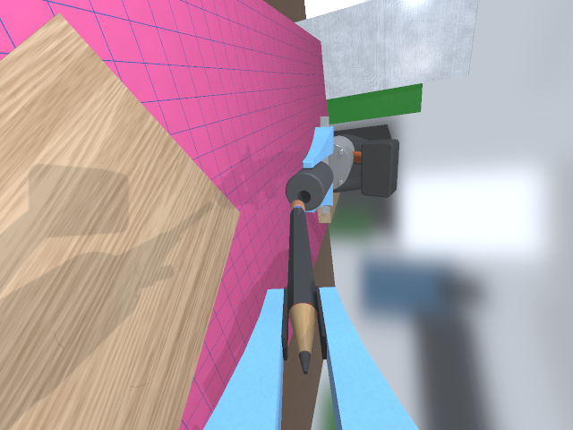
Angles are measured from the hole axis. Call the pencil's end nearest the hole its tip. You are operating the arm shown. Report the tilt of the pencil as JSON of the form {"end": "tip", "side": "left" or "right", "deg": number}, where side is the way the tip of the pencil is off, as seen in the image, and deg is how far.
{"end": "tip", "side": "left", "deg": 15.8}

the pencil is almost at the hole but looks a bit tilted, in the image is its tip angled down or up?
its tip is angled down.

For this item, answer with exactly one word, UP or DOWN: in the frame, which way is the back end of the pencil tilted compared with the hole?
UP

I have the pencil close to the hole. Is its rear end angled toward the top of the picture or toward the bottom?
Top

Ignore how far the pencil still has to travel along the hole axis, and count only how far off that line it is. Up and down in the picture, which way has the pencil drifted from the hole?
Up

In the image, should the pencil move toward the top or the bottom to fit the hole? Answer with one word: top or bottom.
bottom

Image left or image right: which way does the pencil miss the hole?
Image right

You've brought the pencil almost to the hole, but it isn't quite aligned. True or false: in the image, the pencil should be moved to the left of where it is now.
True

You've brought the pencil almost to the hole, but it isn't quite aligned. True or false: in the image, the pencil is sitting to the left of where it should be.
False
